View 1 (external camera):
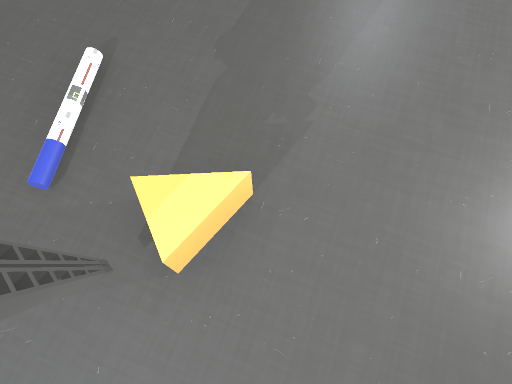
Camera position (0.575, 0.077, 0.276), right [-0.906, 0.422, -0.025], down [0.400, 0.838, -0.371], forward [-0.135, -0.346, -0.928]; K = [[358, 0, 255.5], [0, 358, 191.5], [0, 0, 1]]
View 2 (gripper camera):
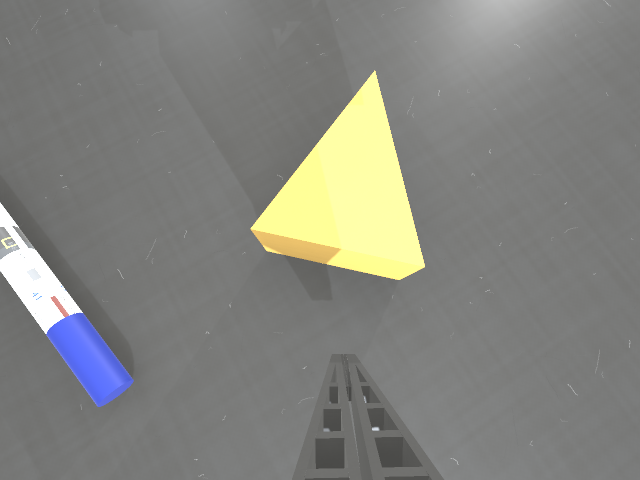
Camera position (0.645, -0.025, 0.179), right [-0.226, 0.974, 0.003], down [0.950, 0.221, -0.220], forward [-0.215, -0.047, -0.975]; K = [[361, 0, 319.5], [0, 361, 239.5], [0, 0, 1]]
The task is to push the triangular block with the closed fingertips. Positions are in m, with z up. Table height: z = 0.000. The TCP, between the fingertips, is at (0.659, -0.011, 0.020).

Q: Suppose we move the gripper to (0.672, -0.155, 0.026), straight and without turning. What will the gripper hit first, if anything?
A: Nothing

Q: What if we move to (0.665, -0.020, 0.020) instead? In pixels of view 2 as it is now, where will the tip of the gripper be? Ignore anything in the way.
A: (318, 371)
